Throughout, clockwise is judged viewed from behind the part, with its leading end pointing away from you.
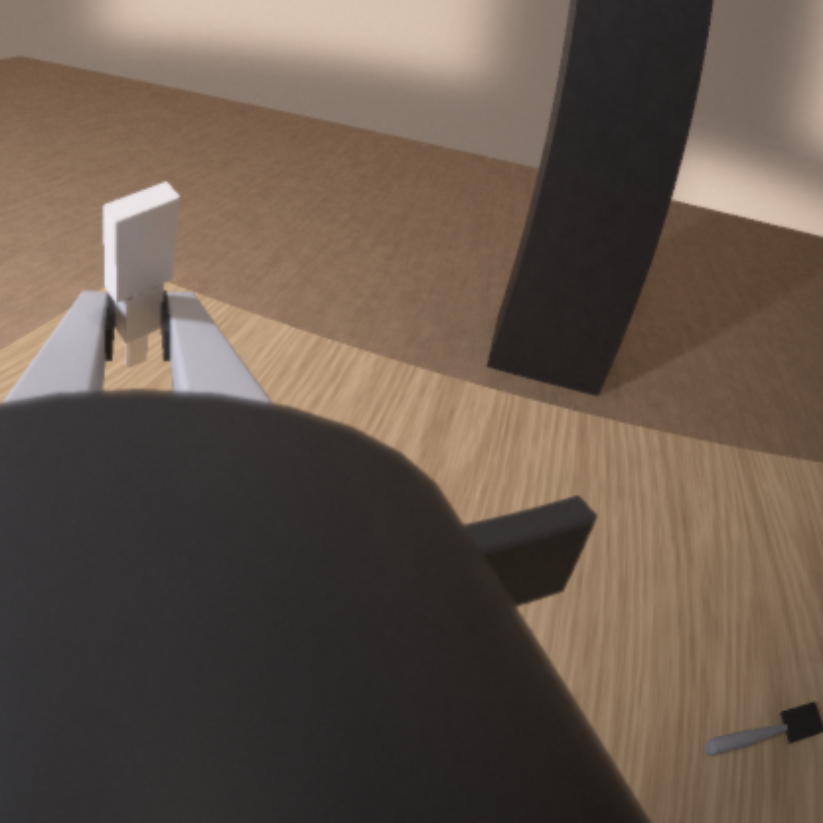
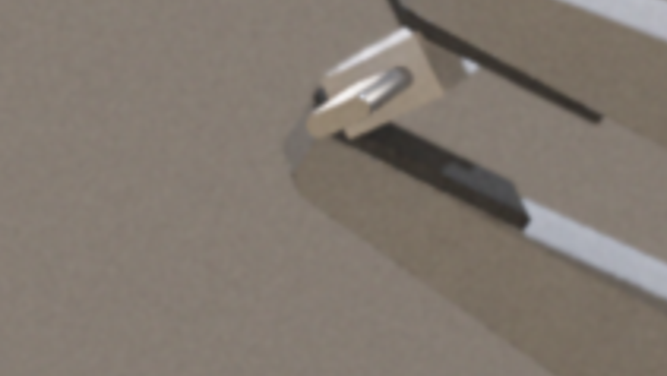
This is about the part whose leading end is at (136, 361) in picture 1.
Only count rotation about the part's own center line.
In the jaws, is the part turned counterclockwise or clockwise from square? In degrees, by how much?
30° counterclockwise
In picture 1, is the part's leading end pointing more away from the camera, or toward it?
Away
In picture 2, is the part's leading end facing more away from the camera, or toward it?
Toward
